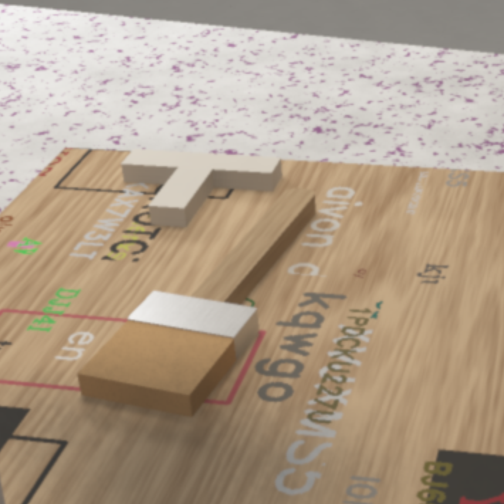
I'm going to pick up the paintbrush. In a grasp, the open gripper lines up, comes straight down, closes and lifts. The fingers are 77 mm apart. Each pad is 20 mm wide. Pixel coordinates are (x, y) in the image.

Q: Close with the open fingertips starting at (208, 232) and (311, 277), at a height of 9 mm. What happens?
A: It's held firmly, and lifts cleanly.
